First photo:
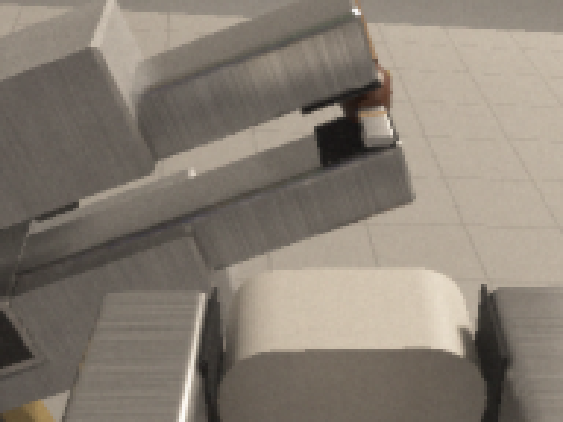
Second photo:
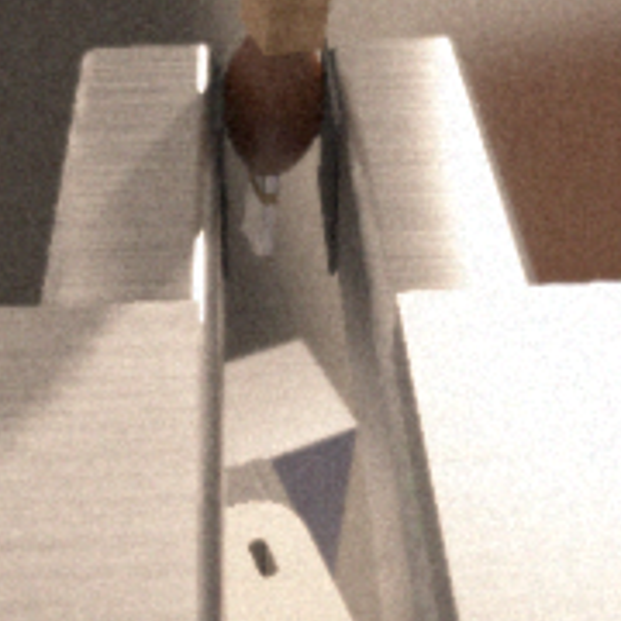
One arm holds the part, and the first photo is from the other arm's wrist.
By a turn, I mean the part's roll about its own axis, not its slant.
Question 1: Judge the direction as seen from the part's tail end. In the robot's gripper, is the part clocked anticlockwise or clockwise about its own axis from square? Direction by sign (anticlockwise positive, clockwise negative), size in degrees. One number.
16.6

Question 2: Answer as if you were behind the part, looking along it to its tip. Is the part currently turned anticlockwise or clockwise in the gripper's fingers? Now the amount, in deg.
16.6° anticlockwise

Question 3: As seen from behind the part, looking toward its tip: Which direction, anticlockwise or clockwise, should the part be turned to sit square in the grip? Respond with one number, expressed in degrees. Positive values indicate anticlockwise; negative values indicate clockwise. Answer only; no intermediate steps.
-16.6
